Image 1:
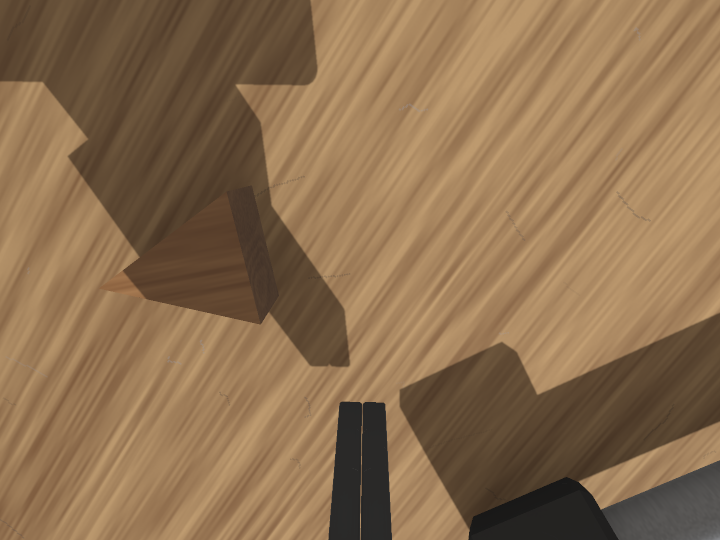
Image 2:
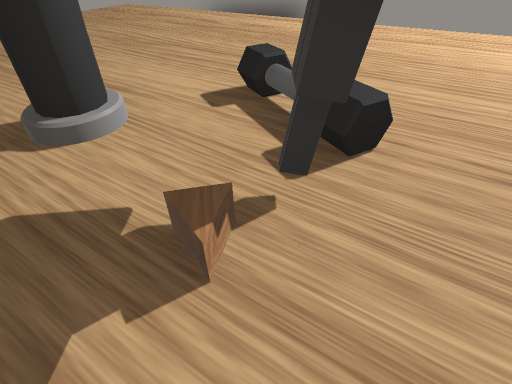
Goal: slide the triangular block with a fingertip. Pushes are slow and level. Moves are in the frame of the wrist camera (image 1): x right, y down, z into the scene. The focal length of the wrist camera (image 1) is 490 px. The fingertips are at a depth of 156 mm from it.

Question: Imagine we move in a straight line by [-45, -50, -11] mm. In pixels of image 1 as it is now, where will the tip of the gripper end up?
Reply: [211, 267]

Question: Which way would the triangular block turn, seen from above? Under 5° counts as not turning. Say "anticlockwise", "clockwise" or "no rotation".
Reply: anticlockwise

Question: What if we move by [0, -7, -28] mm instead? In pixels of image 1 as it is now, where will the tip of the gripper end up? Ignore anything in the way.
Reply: [362, 431]

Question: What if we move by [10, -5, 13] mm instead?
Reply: [392, 398]

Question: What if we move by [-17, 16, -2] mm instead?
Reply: [307, 477]
